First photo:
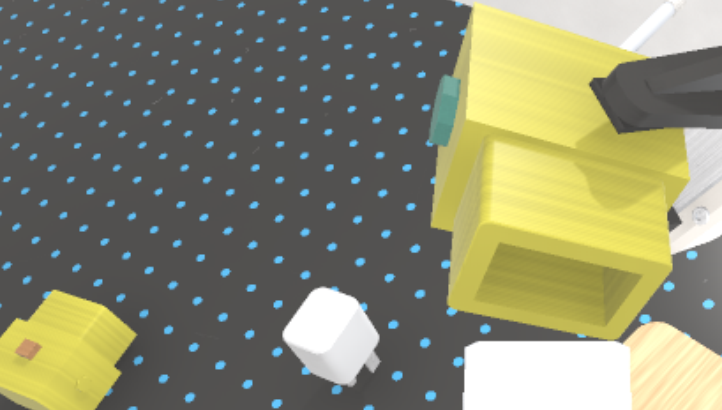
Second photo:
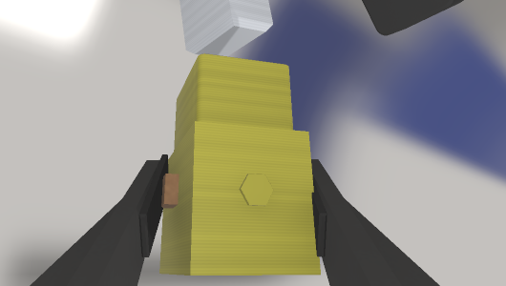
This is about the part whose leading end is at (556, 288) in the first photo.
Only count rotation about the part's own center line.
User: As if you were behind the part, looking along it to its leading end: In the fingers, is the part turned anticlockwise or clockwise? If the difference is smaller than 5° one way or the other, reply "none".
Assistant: clockwise
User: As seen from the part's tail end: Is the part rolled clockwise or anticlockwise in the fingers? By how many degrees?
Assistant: clockwise, 17°
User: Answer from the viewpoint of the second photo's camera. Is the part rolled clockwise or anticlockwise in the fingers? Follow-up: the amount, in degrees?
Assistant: clockwise, 17°
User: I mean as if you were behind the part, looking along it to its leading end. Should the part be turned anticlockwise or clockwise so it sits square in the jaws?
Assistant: anticlockwise
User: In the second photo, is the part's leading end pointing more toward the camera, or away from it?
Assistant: away
